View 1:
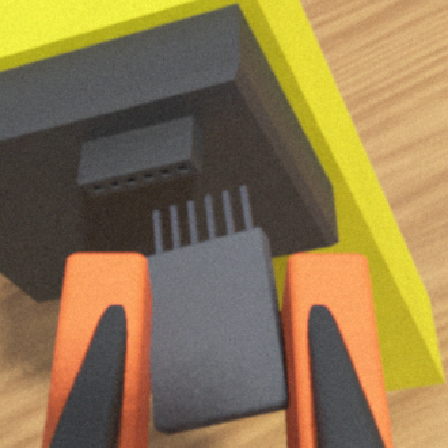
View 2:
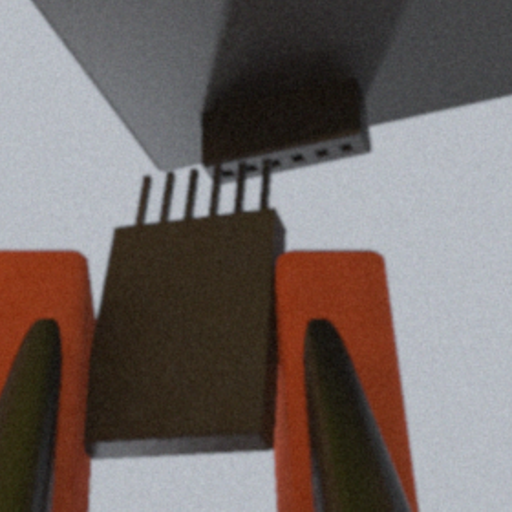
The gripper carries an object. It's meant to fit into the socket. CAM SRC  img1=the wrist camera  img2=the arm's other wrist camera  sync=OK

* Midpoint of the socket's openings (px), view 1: (139, 179)
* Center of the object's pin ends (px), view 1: (199, 199)
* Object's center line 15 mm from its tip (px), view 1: (212, 306)
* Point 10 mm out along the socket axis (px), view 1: (134, 244)
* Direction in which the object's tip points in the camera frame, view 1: [-0.12, -0.80, 0.59]
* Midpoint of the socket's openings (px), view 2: (286, 161)
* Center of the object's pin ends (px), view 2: (206, 169)
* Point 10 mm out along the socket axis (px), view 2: (292, 248)
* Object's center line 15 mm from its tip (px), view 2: (190, 301)
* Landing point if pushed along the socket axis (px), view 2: (206, 151)
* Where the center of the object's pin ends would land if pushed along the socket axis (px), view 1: (199, 186)
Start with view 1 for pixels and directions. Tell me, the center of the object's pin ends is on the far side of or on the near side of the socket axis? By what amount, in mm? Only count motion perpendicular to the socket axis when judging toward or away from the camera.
1.2 mm to the far side
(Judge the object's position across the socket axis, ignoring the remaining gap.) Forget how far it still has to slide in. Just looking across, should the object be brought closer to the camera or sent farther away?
closer
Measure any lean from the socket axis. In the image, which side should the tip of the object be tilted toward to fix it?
Right
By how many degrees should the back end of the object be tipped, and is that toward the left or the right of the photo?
6.9°, toward the left.
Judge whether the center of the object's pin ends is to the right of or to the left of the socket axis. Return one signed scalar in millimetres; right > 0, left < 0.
8.3
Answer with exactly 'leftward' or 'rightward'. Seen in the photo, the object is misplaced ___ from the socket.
rightward
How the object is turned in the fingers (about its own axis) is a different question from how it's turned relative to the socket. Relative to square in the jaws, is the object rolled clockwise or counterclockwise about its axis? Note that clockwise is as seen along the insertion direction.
Counterclockwise
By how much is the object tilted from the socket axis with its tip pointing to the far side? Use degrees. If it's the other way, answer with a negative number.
-4.3
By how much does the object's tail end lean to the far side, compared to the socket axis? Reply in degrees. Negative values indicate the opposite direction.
4.3
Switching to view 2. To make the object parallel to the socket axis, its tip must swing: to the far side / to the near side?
Near side
